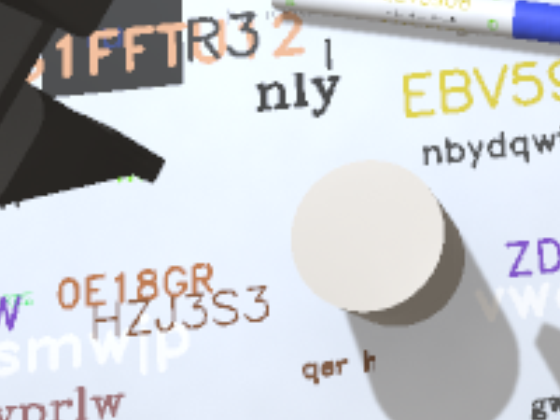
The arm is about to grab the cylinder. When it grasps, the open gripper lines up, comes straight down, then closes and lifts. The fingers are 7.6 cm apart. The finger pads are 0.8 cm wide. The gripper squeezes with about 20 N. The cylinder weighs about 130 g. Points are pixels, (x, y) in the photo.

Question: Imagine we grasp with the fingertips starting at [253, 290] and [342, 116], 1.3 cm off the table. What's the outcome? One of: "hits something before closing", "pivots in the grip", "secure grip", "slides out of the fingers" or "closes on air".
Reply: closes on air
